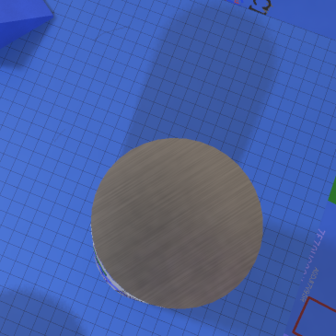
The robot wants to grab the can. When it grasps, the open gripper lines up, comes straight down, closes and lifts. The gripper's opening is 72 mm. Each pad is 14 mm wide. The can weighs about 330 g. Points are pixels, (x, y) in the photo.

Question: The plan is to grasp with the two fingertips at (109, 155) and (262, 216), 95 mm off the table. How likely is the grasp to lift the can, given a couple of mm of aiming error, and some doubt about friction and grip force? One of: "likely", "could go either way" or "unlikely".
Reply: could go either way
